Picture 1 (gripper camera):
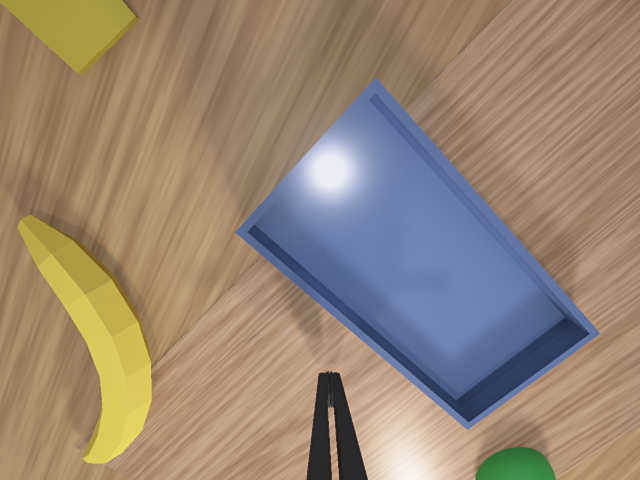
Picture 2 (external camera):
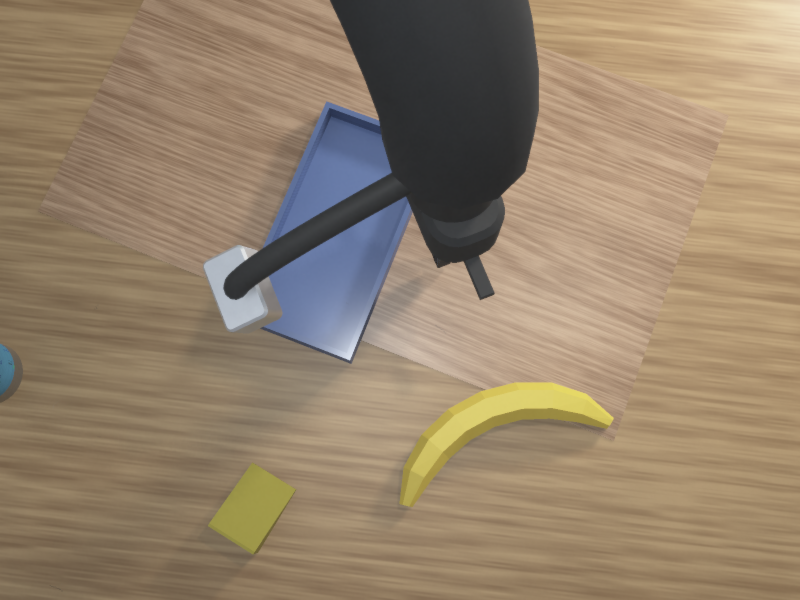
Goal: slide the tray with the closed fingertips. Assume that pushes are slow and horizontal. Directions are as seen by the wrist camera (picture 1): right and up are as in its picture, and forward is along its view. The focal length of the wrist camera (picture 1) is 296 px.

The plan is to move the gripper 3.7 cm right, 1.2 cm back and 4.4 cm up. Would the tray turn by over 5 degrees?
No.

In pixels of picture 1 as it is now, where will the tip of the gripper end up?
(399, 306)
